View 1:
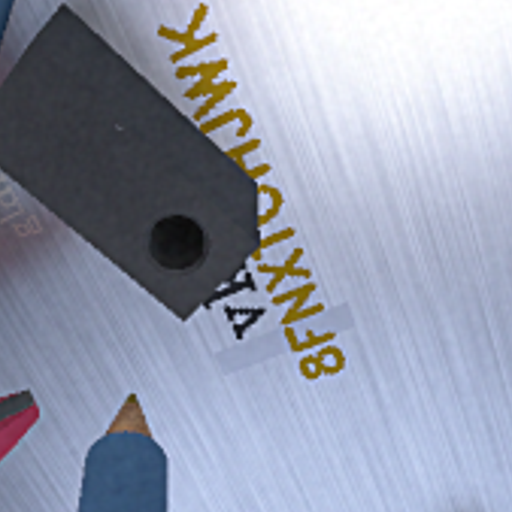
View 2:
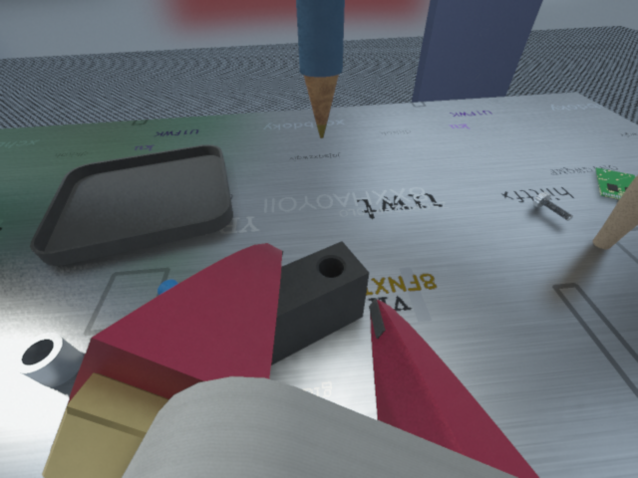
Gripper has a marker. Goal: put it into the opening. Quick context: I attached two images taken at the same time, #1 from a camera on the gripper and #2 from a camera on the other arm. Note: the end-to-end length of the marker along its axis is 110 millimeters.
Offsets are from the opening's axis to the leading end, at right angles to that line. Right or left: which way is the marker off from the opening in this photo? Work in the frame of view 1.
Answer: It's off to the left.

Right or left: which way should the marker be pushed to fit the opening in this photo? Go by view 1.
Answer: It should be pushed to the right.

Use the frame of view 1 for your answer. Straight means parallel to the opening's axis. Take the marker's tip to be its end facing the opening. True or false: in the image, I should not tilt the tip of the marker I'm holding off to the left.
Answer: True

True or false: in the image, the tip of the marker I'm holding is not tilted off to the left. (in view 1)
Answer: False

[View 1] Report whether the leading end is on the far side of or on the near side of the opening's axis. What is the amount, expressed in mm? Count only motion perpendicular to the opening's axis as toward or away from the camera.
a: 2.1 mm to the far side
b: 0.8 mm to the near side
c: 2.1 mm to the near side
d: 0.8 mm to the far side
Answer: c

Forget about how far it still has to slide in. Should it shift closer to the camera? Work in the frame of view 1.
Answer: No

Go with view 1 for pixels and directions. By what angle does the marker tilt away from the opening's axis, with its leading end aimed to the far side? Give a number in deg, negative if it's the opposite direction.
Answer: +1
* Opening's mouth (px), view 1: (176, 245)
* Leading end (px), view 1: (132, 396)
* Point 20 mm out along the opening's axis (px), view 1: (171, 277)
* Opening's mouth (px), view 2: (331, 266)
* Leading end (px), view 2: (321, 137)
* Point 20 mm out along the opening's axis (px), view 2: (331, 241)
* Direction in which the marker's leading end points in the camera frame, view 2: [0.02, 0.74, 0.67]
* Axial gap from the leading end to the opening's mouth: 79.4 mm
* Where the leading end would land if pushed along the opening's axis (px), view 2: (324, 269)
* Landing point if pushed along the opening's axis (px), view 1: (161, 234)

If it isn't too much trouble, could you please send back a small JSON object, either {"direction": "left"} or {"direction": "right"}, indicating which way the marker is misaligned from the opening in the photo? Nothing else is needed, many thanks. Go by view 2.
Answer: {"direction": "left"}
